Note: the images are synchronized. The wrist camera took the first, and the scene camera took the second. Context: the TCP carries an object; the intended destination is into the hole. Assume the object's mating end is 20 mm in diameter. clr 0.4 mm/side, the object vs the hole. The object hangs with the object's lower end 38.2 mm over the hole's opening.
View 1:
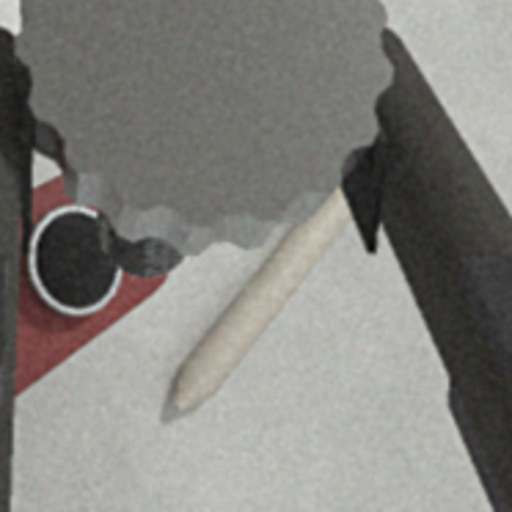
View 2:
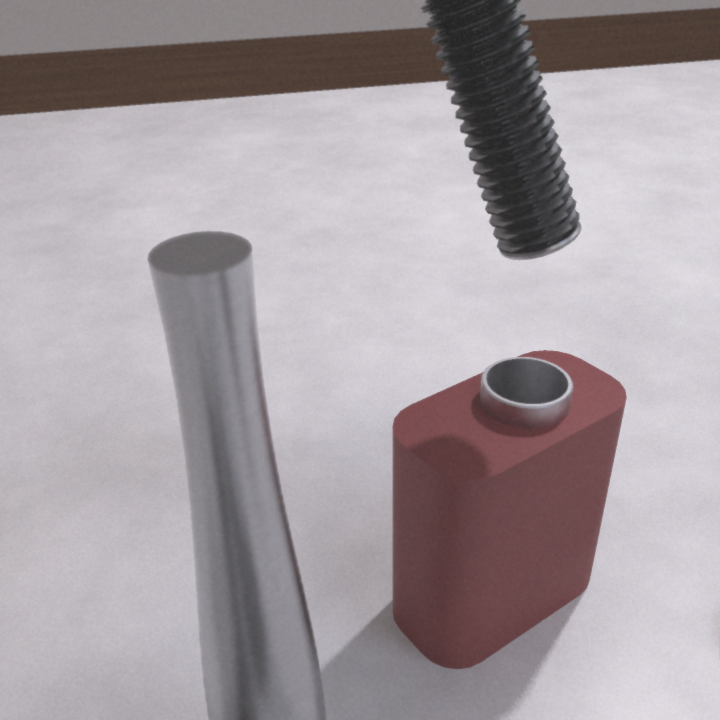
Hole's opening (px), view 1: (76, 259)
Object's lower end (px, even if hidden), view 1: (144, 227)
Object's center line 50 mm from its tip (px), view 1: (165, 155)
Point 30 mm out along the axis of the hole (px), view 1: (129, 242)
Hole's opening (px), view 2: (526, 380)
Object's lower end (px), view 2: (540, 240)
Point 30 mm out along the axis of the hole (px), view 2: (538, 275)
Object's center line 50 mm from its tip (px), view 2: (476, 23)
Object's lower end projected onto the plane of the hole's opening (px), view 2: (525, 376)
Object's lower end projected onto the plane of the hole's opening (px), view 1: (76, 250)
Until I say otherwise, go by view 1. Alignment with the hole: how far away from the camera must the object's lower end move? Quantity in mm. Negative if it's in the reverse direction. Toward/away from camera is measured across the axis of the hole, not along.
-0.5
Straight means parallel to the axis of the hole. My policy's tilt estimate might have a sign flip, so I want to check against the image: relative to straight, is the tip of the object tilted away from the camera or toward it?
The tip is tilted away from the camera.
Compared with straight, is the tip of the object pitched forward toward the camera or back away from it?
The tip is pitched back away from the camera.
